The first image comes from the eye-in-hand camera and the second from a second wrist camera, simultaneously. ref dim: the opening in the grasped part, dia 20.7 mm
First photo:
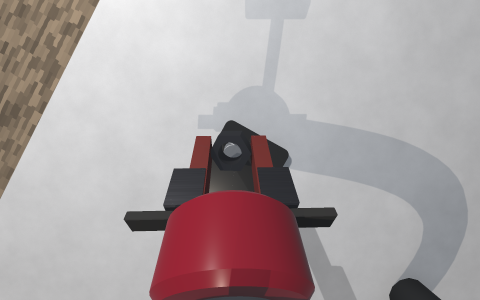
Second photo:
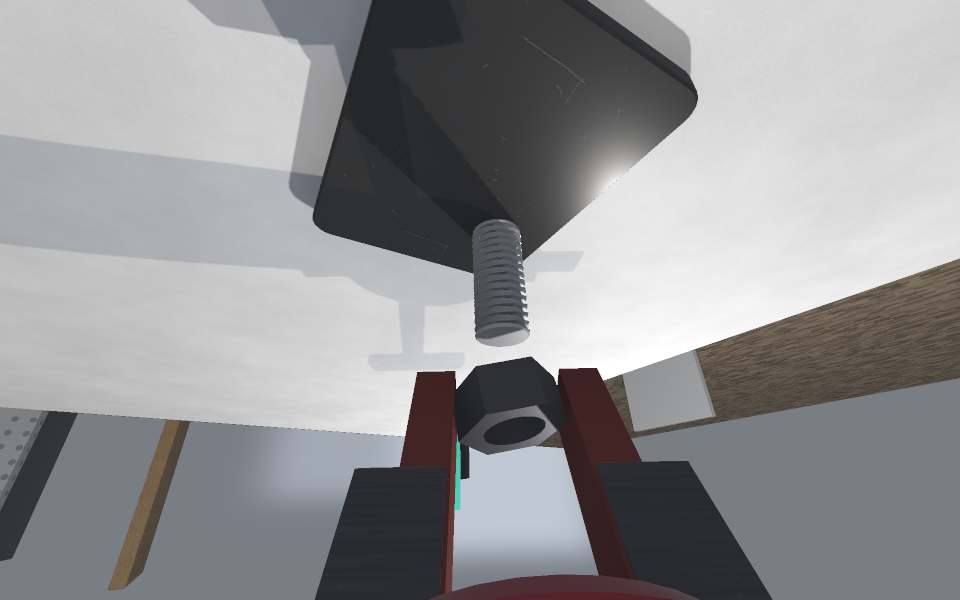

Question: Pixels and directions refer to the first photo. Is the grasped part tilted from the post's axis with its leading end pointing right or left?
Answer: Right

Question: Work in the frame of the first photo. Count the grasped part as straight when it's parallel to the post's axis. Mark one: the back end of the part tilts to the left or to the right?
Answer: left

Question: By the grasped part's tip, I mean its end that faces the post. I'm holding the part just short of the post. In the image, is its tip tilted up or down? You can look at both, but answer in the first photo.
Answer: Up

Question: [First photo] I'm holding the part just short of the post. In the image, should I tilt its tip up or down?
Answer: Down

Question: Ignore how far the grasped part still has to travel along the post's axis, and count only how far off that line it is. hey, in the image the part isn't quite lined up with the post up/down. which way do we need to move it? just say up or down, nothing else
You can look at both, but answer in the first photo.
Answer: down

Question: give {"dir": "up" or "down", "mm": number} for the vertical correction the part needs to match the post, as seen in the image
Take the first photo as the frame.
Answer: {"dir": "down", "mm": 8}

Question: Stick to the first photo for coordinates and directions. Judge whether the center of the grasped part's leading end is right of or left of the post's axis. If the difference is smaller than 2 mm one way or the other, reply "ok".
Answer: ok
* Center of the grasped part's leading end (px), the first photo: [232, 147]
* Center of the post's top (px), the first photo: [232, 154]
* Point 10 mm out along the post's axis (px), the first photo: [232, 155]
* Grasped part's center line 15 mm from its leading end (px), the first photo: [230, 153]
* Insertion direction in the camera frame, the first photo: [-0.03, -0.11, 0.99]
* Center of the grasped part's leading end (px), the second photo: [502, 385]
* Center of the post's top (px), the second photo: [502, 337]
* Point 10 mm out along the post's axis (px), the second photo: [504, 364]
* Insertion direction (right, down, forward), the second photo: [-0.02, -0.88, 0.48]
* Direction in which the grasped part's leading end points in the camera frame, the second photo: [-0.17, -0.73, 0.66]
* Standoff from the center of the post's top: 15 mm
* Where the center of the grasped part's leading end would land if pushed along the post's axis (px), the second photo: [500, 346]
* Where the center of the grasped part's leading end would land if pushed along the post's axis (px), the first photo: [232, 145]
